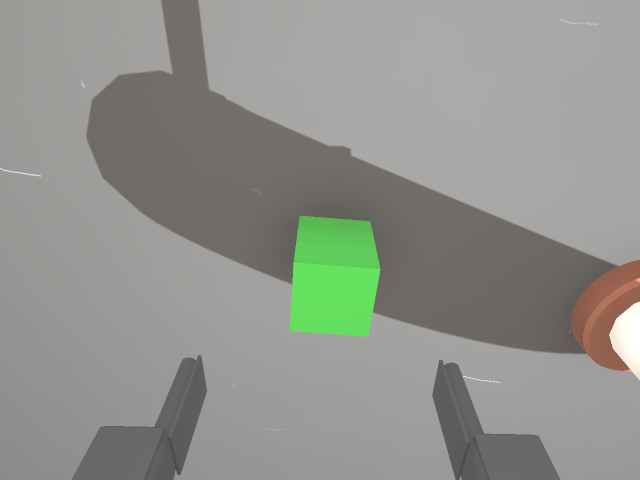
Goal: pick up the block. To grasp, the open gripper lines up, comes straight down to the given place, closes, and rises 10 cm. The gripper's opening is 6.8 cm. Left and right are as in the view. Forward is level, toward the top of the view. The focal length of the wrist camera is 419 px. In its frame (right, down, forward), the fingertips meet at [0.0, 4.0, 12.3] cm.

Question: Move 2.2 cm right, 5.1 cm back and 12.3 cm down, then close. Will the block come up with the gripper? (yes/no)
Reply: no

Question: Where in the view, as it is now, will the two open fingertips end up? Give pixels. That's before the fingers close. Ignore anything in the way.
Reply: [302, 282] and [414, 284]

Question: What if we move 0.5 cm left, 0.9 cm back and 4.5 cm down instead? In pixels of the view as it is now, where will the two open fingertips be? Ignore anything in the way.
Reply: [222, 303] and [393, 306]

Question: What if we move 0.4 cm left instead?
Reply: [191, 373] and [422, 377]

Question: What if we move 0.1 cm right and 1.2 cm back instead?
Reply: [214, 402] and [434, 406]

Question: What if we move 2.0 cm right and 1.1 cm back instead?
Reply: [273, 400] and [495, 404]
